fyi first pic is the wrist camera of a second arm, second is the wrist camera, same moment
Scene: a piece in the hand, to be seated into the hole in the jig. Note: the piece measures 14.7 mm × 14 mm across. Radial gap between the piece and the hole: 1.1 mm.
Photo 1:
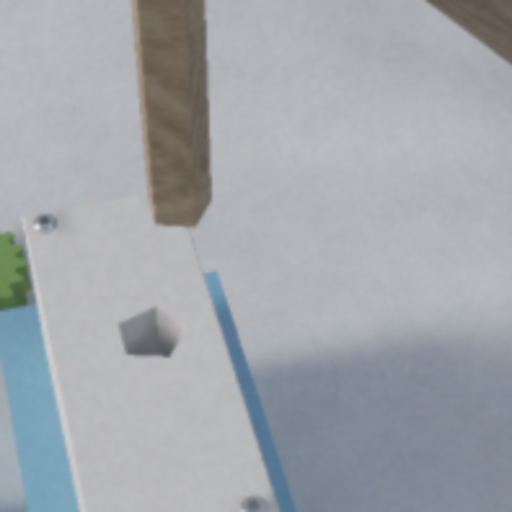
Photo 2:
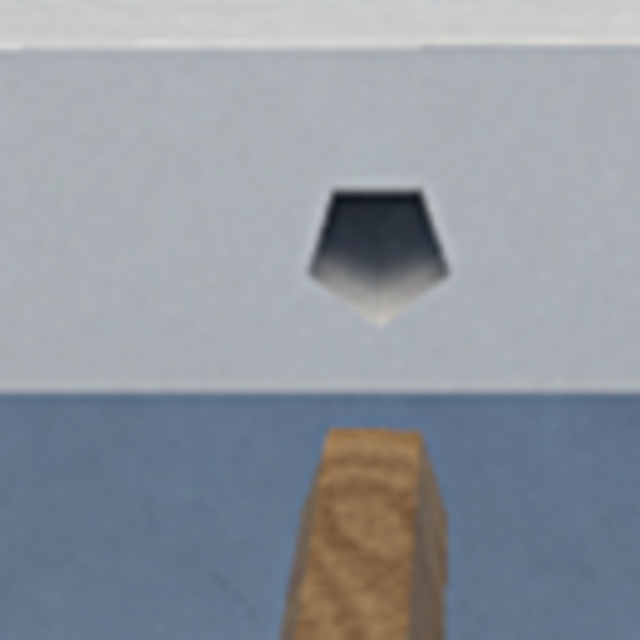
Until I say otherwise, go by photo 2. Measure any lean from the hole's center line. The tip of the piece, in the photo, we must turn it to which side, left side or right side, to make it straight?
left
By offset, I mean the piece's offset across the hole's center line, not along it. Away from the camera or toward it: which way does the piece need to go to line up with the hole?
toward
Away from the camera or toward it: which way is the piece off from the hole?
away
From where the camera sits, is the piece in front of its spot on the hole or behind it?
behind
